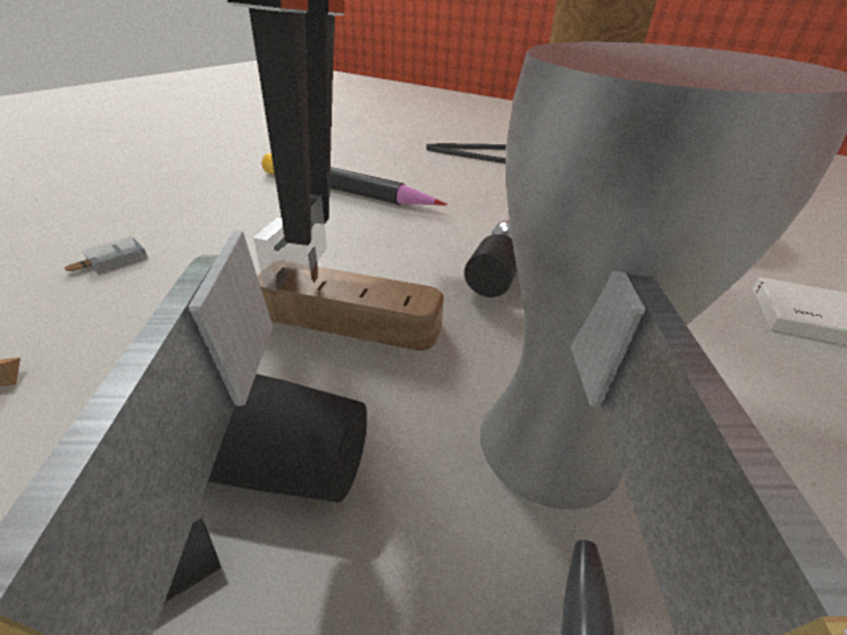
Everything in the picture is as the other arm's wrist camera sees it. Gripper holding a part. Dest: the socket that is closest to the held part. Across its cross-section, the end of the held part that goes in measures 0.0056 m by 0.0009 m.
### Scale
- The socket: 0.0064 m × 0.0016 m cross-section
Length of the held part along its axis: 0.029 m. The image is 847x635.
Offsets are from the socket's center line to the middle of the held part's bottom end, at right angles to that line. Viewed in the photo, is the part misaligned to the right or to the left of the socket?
Left
